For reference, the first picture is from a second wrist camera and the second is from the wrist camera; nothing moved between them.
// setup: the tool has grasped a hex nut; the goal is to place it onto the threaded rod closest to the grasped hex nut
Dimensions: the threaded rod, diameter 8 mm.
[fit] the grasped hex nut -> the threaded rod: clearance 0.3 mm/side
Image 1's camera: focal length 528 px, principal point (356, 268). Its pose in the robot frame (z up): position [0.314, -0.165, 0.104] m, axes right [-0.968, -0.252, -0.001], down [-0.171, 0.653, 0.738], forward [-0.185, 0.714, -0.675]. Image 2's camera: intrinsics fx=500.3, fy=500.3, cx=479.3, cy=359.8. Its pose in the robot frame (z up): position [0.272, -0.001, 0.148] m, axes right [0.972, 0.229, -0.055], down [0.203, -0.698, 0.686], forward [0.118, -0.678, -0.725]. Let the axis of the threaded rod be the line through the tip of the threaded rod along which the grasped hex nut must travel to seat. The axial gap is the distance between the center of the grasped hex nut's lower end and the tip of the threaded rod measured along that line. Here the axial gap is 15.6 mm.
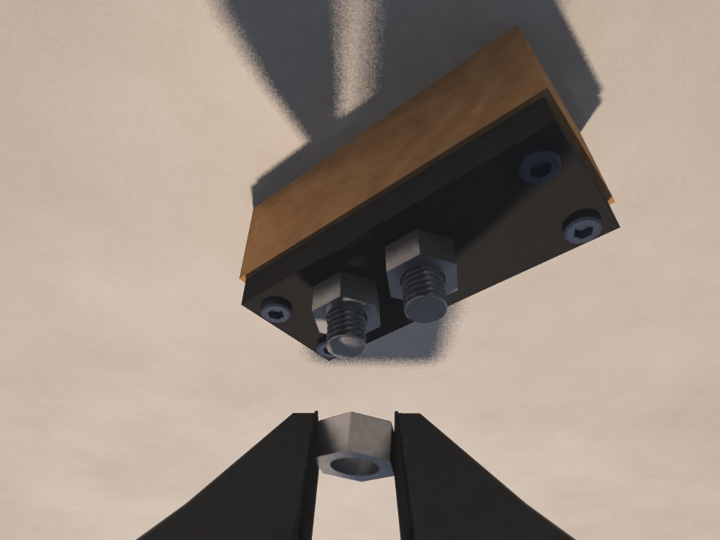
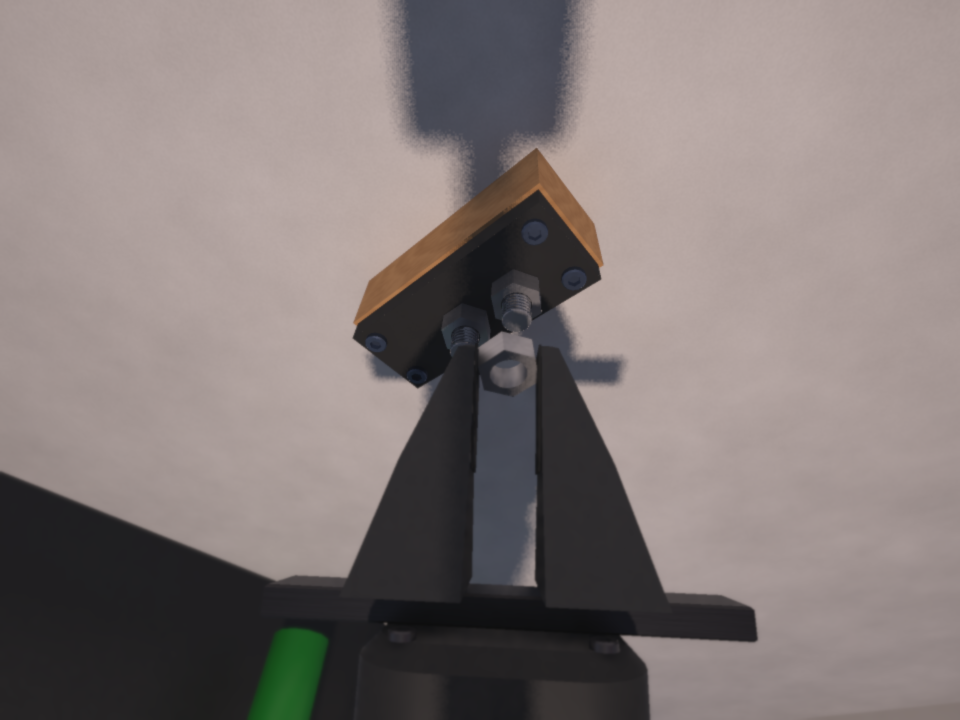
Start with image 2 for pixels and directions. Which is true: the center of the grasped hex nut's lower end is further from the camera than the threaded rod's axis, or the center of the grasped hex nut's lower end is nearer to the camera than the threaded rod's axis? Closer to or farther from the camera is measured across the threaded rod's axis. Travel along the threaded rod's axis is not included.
Nearer
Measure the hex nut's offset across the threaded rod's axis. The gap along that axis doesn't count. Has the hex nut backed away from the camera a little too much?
No
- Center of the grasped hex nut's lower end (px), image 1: (358, 428)
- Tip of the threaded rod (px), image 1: (346, 347)
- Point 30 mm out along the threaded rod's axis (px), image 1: (343, 508)
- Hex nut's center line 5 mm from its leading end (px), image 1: (355, 456)
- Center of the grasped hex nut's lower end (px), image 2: (506, 355)
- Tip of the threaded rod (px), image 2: (516, 321)
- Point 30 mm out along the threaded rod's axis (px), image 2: (516, 407)
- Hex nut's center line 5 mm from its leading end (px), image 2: (508, 369)
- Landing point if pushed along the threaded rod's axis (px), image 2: (507, 314)
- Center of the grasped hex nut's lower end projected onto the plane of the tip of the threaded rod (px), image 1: (358, 354)
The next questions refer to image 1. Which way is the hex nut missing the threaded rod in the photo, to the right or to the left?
It's missing it to the right.
